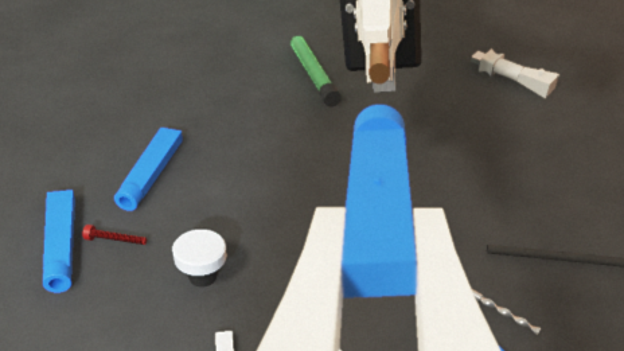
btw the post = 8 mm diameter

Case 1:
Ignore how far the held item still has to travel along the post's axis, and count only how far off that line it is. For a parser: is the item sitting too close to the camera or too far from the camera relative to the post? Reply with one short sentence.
It is too close to the camera.
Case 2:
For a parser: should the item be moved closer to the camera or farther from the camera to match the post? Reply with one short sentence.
It should be moved farther from the camera.
